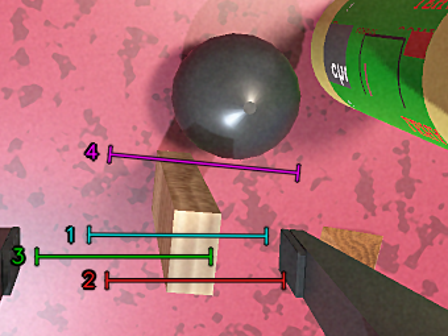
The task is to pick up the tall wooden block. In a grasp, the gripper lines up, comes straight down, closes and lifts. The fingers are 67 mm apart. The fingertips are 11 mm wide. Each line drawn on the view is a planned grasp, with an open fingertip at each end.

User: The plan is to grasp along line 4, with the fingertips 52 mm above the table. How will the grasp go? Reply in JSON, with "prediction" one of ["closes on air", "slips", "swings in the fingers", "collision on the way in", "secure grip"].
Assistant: {"prediction": "closes on air"}
